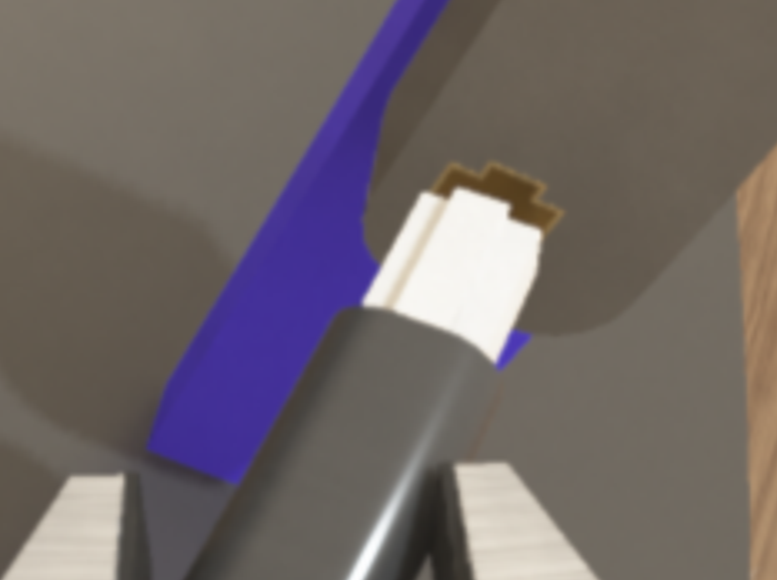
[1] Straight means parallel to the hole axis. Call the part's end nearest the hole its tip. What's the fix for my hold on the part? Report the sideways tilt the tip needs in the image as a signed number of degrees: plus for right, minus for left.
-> -16°

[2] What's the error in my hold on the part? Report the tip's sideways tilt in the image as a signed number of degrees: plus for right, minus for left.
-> 16°

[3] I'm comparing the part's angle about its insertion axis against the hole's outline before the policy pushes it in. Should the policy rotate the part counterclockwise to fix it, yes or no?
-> No.

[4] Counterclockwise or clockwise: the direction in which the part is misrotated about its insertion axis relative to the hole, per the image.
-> counterclockwise

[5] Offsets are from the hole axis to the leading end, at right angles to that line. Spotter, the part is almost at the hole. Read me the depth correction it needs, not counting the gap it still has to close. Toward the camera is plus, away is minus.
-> -7.4 mm

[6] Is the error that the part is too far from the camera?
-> No

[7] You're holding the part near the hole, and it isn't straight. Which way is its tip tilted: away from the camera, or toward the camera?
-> toward

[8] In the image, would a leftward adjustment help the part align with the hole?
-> No

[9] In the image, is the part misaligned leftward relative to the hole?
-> Yes
